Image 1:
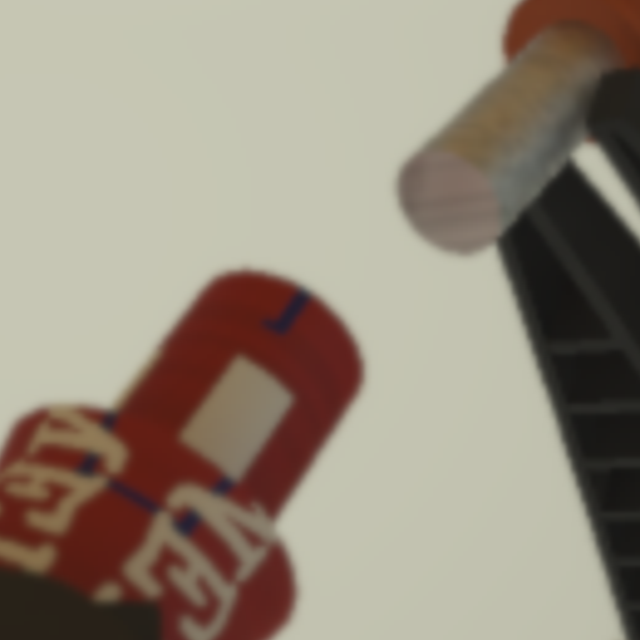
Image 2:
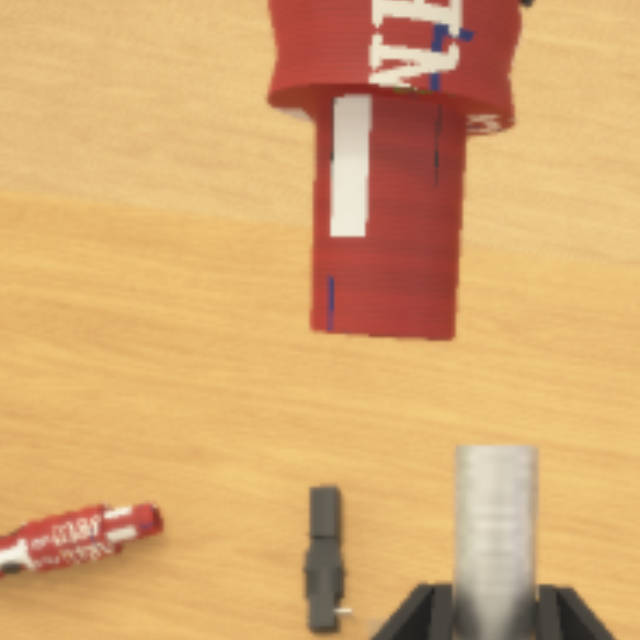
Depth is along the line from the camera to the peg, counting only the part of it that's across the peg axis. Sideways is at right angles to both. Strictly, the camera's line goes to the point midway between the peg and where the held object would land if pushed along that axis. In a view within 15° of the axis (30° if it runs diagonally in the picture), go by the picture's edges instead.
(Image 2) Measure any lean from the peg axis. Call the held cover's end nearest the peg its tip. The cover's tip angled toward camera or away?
away
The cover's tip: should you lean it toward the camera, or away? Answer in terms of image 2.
toward
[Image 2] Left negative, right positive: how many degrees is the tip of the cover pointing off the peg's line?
-2.6°
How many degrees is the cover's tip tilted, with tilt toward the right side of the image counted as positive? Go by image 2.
-2.6°
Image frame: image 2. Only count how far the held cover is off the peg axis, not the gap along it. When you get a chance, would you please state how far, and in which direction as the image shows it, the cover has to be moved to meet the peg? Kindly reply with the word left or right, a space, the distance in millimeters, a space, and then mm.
right 10.8 mm
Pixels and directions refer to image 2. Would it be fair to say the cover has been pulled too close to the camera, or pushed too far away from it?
pulled
